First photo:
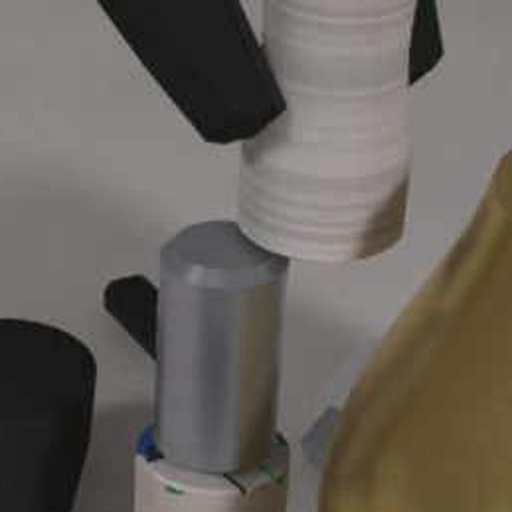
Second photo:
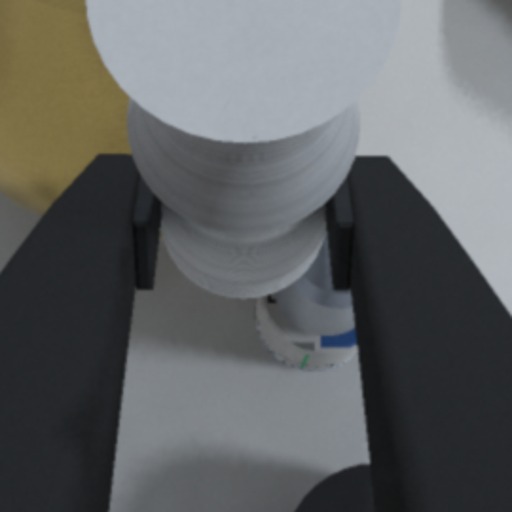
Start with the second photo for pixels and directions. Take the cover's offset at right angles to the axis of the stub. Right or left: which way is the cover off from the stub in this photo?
It's off to the left.
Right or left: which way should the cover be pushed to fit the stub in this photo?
It should be pushed to the right.
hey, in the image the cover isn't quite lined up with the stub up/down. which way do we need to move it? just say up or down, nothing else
down
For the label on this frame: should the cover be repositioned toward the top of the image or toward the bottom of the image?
Bottom
